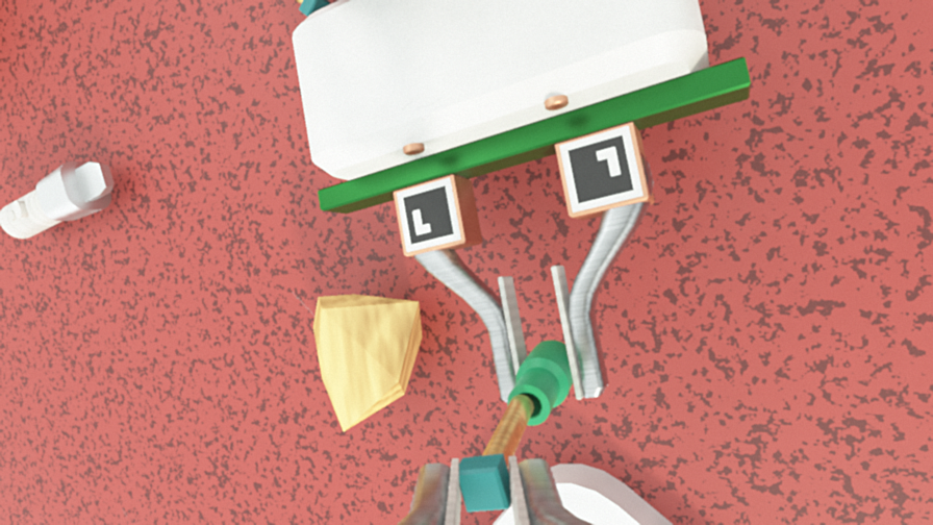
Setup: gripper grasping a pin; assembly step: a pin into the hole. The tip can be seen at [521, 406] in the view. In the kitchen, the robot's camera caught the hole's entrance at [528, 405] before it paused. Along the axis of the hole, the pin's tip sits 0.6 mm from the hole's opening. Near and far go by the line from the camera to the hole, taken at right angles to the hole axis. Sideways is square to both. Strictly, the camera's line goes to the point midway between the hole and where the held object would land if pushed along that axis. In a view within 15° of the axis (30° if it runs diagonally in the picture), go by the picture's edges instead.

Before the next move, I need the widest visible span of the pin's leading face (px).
24 px
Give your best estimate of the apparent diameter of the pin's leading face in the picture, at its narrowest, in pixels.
21 px
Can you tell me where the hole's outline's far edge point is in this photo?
[522, 415]
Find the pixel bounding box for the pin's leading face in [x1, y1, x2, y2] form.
[510, 394, 533, 417]
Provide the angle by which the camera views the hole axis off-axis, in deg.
31 deg
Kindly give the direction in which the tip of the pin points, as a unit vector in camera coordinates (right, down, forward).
[0.30, -0.21, 0.93]
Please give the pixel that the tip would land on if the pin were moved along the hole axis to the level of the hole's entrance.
[522, 404]
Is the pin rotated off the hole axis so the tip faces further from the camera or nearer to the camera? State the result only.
Further
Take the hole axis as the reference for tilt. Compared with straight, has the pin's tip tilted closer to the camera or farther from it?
Farther from the camera.
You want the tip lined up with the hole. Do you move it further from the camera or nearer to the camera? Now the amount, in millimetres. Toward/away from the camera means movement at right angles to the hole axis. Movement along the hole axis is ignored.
Nearer, 0.6 mm
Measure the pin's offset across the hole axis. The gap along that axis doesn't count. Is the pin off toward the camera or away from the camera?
away from the camera
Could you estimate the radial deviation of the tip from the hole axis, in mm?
1.2 mm
